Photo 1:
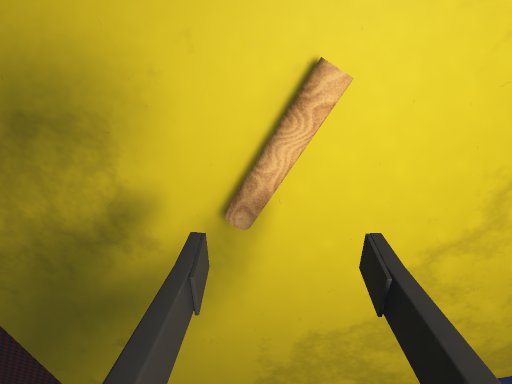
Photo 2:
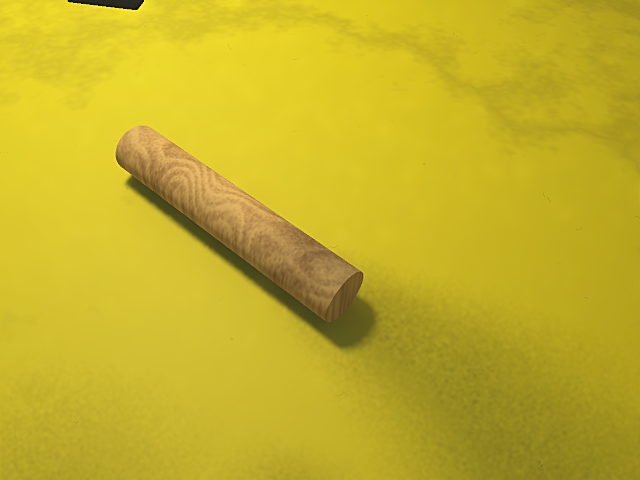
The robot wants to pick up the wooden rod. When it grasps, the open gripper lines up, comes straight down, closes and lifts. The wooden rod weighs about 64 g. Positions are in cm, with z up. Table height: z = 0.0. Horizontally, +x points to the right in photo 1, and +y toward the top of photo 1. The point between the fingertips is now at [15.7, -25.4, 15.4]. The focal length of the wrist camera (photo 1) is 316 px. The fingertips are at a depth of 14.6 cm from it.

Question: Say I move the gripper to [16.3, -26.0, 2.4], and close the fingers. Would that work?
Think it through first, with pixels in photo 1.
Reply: Open fingertips: [240, 155] and [325, 155]
Their height above the table: 2.4 cm
Way in: clear.
The fingers overlap it by 0.5 cm from their tips.
They meet a corner or a slope.
That's too steep for friction to hold.
Answer: No.

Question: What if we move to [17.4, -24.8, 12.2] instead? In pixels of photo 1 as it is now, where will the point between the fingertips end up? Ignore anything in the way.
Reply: [314, 204]

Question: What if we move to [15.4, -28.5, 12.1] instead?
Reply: [274, 256]

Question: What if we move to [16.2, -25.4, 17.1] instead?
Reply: [299, 278]

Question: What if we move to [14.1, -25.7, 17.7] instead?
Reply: [247, 291]
